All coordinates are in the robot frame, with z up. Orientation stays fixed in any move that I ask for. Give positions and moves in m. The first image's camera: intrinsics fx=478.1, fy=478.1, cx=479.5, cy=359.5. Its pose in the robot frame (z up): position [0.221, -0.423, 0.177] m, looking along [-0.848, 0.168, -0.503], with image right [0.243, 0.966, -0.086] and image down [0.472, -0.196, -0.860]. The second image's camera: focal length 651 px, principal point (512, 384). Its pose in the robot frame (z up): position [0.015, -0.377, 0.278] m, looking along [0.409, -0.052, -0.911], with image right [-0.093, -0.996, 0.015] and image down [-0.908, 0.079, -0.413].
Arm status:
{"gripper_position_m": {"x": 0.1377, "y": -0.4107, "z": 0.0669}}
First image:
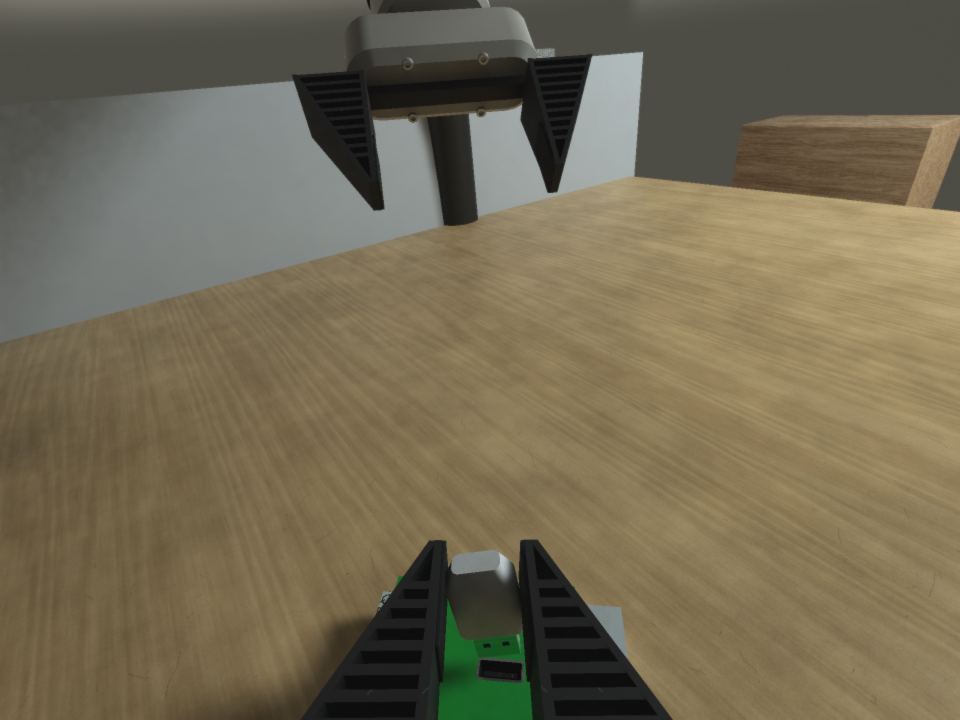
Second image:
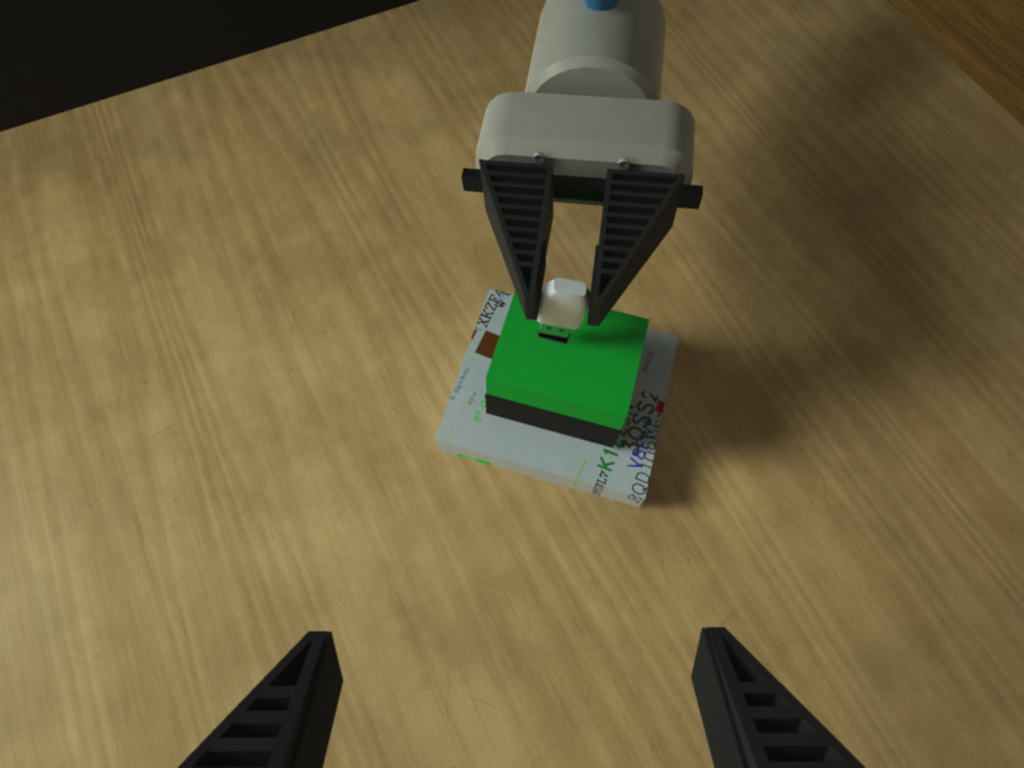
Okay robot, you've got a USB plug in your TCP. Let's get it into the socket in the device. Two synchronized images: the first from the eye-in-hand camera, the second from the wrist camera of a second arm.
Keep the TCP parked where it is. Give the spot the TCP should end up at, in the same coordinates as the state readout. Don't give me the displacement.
{"x": 0.1377, "y": -0.4107, "z": 0.0669}

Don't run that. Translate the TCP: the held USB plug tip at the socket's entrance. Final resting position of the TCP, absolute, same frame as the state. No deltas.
{"x": 0.1396, "y": -0.4115, "z": 0.0595}
